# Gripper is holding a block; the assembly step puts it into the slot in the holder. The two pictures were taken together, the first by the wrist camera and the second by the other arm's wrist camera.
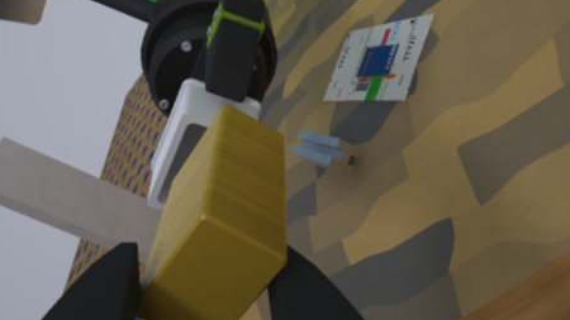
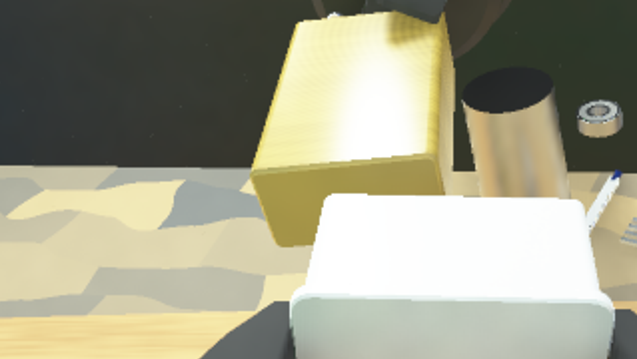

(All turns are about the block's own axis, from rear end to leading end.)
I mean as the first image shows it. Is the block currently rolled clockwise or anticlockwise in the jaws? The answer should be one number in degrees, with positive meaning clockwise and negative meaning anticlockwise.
28.8

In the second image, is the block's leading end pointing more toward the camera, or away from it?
Toward
